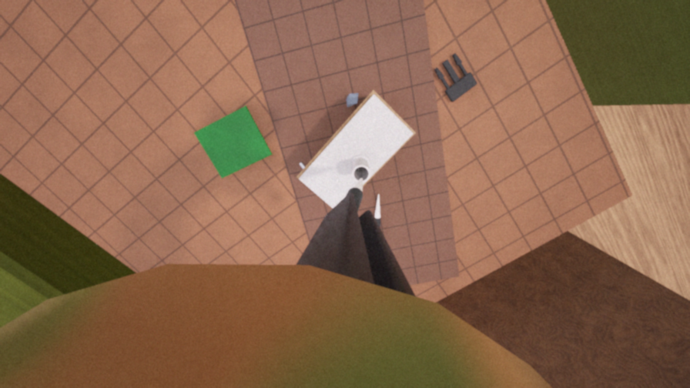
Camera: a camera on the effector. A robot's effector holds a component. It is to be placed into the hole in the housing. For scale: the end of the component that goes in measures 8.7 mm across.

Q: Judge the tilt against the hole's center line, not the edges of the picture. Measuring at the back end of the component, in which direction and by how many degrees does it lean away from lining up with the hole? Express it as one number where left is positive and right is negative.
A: +7°

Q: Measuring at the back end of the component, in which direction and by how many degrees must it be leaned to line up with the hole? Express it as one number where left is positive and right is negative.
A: -7°

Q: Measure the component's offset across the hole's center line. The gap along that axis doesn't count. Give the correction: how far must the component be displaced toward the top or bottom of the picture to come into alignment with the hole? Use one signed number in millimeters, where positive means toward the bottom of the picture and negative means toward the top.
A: +1.7 mm

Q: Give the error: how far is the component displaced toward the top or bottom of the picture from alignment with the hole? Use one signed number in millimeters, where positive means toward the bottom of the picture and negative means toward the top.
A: -1.7 mm
